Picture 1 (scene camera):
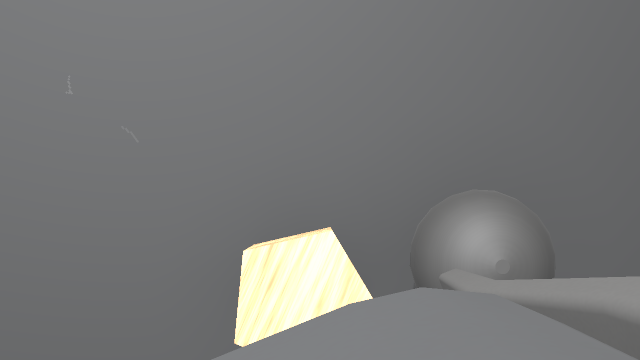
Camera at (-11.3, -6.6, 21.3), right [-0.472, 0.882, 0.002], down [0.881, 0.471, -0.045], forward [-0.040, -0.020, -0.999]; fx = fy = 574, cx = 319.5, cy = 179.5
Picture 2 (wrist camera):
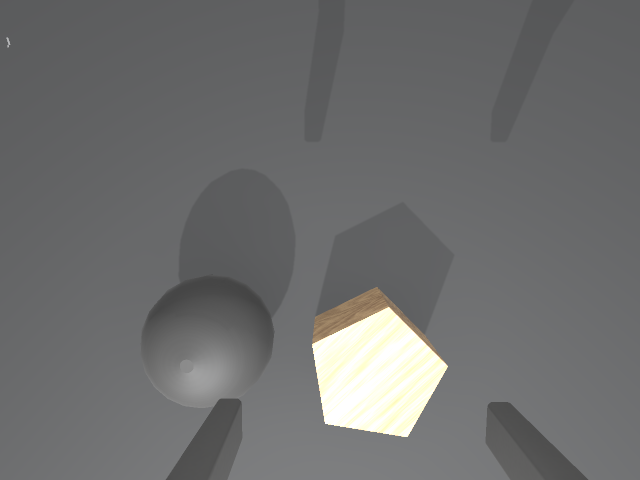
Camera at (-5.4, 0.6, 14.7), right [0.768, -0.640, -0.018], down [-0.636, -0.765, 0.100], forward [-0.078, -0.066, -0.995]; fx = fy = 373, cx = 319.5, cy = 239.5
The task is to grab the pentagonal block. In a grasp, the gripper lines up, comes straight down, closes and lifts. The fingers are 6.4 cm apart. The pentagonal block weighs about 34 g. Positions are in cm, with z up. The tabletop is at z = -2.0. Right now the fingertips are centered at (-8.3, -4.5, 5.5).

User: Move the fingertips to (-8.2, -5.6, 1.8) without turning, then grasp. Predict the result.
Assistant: The fingers miss it, and close on air.

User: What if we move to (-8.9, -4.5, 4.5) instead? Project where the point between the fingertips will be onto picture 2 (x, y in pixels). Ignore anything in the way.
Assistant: (344, 415)

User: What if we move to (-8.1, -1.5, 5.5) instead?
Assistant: (298, 332)

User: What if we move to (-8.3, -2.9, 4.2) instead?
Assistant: (326, 359)

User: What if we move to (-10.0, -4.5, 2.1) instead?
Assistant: (316, 396)

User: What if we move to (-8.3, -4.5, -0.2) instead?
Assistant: (350, 341)

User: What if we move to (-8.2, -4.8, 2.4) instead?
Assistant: (363, 376)
